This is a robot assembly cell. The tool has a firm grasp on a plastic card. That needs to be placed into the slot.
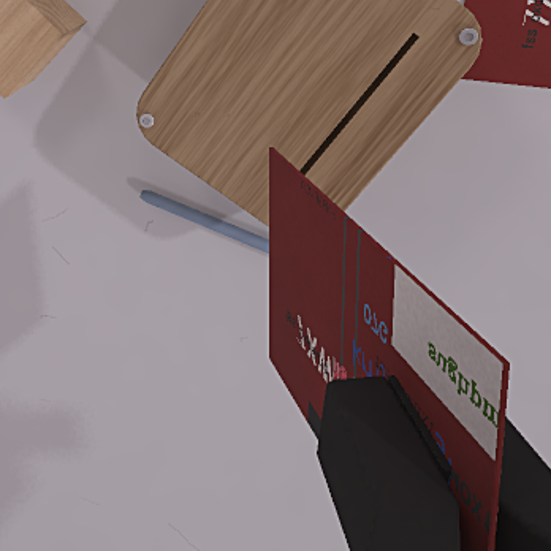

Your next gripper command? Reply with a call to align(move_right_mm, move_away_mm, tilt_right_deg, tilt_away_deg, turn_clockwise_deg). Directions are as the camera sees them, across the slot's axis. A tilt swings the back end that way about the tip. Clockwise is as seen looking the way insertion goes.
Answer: align(17.4, -23.5, -22, -2, 36)
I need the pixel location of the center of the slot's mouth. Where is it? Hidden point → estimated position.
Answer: x=346, y=119
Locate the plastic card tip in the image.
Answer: x=270, y=256
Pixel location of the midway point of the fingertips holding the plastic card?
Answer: x=390, y=414
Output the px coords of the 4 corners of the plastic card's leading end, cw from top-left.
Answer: x=268, y=152, x=272, y=152, x=272, y=352, x=269, y=353
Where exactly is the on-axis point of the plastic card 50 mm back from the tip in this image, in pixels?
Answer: x=367, y=382
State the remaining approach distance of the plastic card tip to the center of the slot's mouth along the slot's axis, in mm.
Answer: Unclear from nearly end-on: about 33 to 58 mm. A look from the side would settle it.
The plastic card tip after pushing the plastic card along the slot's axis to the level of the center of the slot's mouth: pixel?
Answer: x=277, y=199
